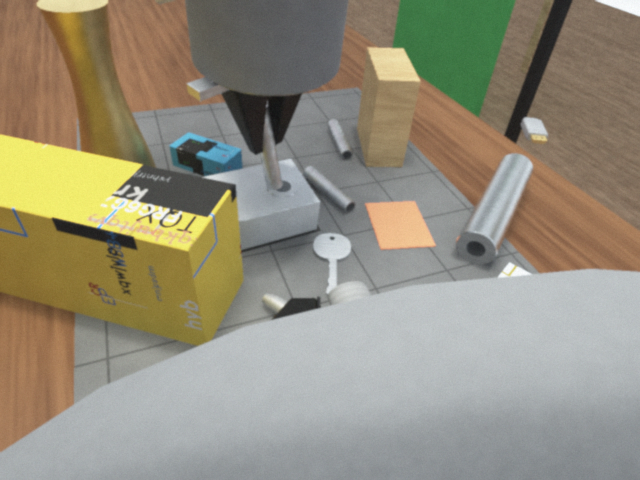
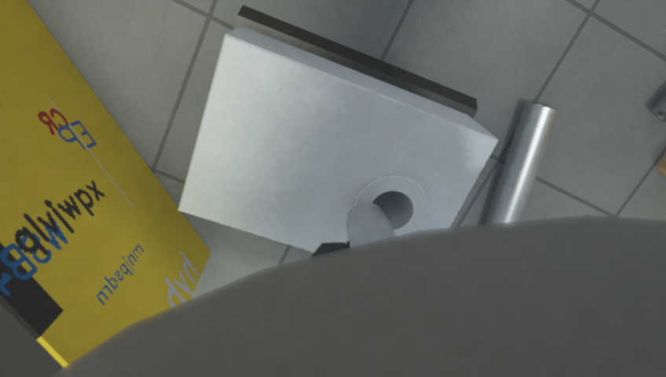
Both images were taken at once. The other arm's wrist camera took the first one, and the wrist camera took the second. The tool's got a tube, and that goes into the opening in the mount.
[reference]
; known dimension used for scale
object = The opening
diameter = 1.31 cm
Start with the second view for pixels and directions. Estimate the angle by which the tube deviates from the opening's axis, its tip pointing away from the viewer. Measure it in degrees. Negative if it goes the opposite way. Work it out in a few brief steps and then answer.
Tip at (365, 221)
10 mm back along its center line: (368, 230)
If it were straight, that would be at (369, 239)
The difference has a component of 8.3 px toward the viewer
At about 3.29 px/mm, that's 8.3 / 3.29 = 2.5 mm
Its tail end leans asin(2.5 / 10) = 14° that way, so its tip points away from the viewer
Answer: +14
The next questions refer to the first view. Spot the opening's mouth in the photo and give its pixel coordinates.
(282, 186)
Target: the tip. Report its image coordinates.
(274, 185)
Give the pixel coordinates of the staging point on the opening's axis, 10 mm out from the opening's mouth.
(282, 175)
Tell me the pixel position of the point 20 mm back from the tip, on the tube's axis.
(269, 160)
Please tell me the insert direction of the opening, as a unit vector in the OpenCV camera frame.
[-0.09, 0.68, 0.73]
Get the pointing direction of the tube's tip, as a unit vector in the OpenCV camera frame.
[0.11, 0.79, 0.61]
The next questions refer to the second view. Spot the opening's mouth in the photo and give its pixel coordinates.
(391, 211)
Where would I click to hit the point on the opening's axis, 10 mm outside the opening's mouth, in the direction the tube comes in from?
(397, 227)
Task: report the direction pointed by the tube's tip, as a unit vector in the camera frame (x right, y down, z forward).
[0.00, -0.16, 0.99]
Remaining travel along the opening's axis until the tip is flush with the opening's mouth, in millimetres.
5.3 mm
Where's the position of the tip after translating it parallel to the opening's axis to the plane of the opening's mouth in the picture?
(364, 213)
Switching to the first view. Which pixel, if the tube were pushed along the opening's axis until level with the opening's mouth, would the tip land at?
(274, 191)
